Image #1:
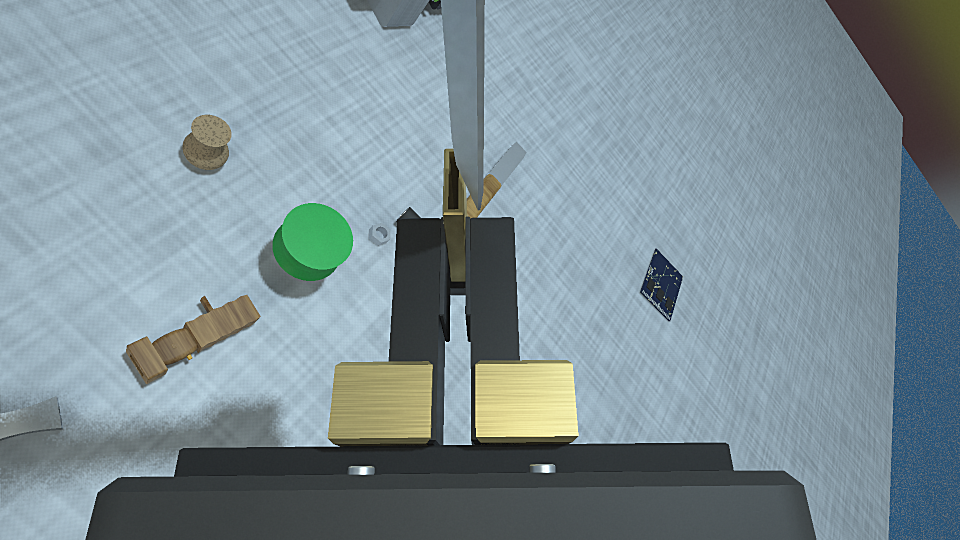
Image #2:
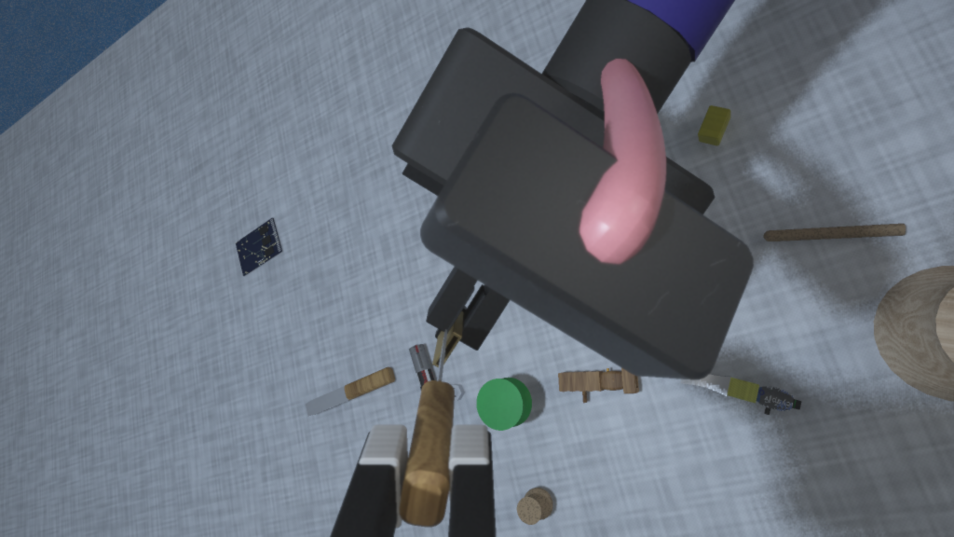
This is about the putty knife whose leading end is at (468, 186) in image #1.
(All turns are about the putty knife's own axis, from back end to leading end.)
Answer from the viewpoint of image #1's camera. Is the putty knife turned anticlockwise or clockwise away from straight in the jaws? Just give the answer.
Clockwise
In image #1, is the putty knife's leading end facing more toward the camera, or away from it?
Away
